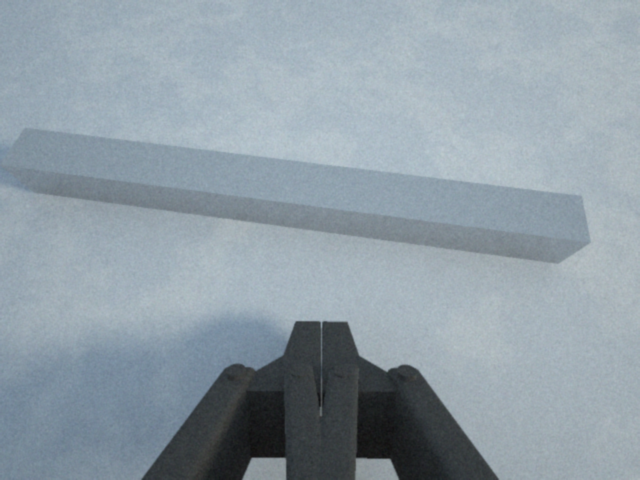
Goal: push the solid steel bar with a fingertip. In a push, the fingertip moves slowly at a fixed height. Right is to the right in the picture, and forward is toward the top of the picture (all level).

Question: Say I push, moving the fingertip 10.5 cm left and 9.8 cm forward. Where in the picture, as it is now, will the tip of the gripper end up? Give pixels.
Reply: (82, 120)

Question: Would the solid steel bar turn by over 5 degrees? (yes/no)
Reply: yes
